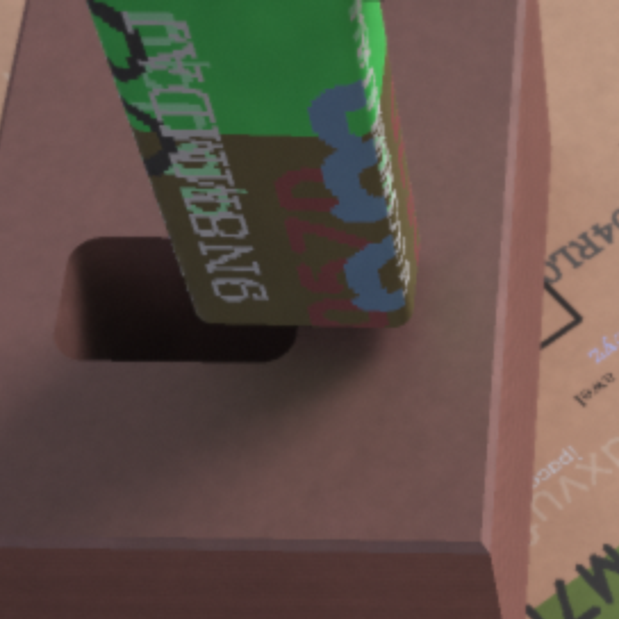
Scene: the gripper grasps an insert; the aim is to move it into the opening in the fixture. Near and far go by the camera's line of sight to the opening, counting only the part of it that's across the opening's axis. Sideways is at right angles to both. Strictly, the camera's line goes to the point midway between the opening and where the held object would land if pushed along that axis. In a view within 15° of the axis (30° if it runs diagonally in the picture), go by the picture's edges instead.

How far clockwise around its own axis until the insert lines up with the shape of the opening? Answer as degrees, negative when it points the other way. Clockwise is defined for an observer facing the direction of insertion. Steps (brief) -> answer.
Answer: Across its tip, its midline runs from (200, 271) to (416, 276)
Matched to the opening, that would run from (200, 271) to (416, 276)
So it's rolled about 0°
Final answer: 0

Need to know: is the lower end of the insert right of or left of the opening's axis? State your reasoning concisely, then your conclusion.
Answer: Tip at (308, 273), opening at (180, 298)
Gap along the axis ≈ 1.7 mm
Pushed straight in, it lands at (313, 291)
Its miss has a component of 128.5 px right
Scale that way ≈ 17.17 px/mm
Offset = 128.5 / 17.17 = 7.5 mm
Final answer: right

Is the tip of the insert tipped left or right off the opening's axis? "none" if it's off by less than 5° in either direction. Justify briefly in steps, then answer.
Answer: Tip at (308, 273)
20 mm back along its center line: (243, 20)
If it were straight, that would be at (237, 20)
The difference has a component of 5.4 px right
At about 20.6 px/mm, that's 5.4 / 20.6 = 0.3 mm
Its top leans asin(0.3 / 20) = 1° that way, so its tip points left
Final answer: none

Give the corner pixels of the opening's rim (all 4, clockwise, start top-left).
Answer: (71, 236), (308, 239), (293, 363), (48, 360)

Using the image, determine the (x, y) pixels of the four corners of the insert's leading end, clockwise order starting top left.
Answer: (208, 220), (421, 226), (411, 328), (192, 322)

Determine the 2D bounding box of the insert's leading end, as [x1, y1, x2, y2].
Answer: [192, 220, 421, 328]

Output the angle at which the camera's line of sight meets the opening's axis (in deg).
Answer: 39°

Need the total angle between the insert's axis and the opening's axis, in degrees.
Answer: 1°
